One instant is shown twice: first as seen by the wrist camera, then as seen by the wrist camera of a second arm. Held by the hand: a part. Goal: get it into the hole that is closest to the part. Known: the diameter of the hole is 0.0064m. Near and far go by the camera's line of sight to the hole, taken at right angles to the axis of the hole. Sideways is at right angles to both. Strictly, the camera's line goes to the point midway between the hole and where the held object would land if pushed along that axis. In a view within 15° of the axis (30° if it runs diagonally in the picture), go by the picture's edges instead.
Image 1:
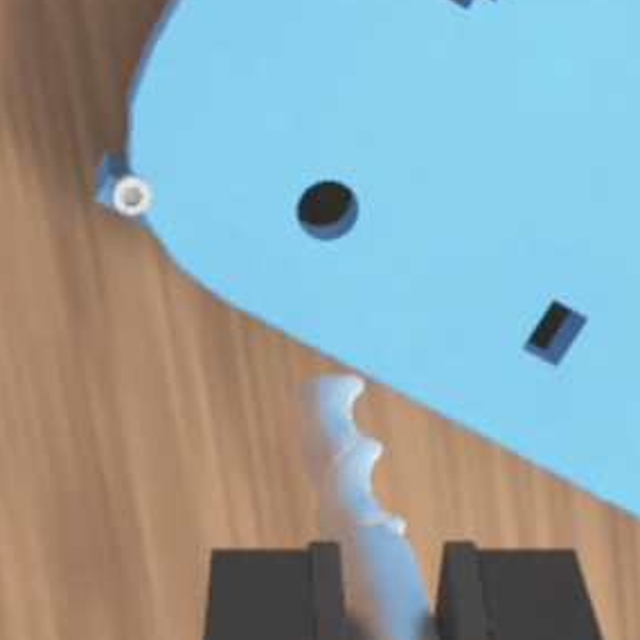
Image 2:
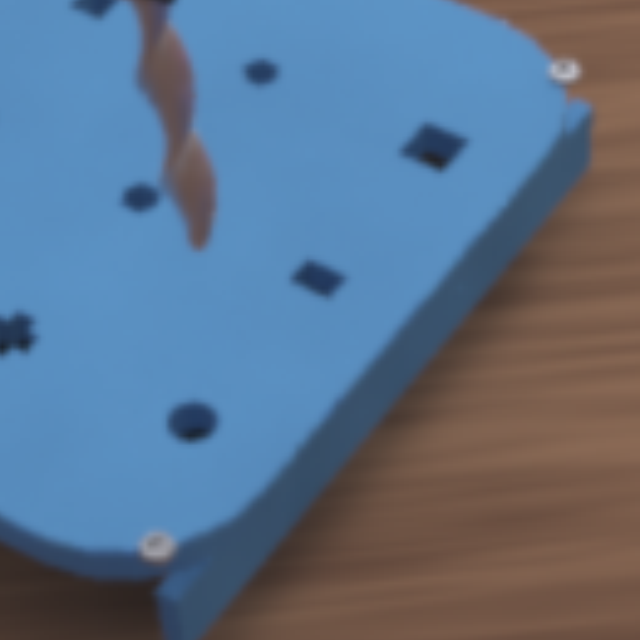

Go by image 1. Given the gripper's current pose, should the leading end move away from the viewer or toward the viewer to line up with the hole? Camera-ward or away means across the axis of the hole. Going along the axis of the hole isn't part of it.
Toward
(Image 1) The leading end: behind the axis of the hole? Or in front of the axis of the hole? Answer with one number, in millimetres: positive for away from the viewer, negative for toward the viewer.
2.4
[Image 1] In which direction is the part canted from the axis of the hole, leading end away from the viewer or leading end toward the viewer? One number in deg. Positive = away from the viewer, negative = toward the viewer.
4
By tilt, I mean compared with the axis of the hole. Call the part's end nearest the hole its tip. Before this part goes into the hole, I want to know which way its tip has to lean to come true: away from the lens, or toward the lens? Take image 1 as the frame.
Toward the lens
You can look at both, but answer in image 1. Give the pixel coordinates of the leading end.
[327, 391]
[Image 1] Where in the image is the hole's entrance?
[327, 210]
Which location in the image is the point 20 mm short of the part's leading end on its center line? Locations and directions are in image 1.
[348, 477]
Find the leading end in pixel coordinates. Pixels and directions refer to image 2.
[197, 230]
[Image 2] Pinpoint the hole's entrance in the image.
[192, 421]
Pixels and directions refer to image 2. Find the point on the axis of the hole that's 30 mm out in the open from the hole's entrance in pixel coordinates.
[166, 248]
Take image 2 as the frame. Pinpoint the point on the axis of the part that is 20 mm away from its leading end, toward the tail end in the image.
[168, 99]
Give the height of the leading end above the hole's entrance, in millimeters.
38.2
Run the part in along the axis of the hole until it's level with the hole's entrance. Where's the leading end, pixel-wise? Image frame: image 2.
[228, 454]
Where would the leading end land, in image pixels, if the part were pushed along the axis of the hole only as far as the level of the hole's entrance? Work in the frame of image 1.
[277, 257]
